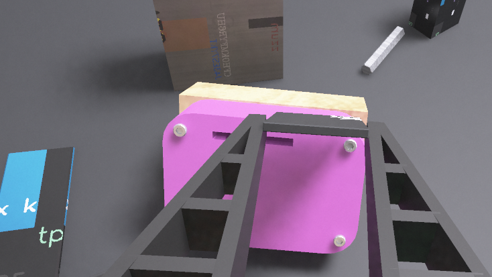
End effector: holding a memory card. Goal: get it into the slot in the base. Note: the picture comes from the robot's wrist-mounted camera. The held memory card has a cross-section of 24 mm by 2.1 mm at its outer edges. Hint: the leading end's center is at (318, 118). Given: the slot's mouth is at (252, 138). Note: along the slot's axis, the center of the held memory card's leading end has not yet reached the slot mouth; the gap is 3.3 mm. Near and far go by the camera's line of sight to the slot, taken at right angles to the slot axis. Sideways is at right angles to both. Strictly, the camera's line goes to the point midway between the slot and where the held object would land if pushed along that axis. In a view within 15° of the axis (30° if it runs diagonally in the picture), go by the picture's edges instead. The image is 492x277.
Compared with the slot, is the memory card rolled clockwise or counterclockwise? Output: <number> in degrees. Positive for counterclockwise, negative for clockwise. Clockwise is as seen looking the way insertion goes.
1

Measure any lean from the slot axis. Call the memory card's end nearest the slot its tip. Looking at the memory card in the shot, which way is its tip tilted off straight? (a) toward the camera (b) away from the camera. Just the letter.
b

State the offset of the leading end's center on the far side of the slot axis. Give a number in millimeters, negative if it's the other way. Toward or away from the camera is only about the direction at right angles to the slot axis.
-13.7

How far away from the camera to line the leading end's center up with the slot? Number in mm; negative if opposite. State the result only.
13.7

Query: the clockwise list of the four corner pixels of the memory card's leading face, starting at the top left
(276, 111), (359, 117), (358, 124), (276, 118)

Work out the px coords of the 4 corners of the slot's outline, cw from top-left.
(212, 131), (293, 138), (292, 146), (212, 139)

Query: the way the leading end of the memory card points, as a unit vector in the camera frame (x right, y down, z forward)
[-0.01, -0.20, 0.98]

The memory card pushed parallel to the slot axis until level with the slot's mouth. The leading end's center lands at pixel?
(318, 115)

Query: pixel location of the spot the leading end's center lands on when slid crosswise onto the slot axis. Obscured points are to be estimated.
(251, 142)
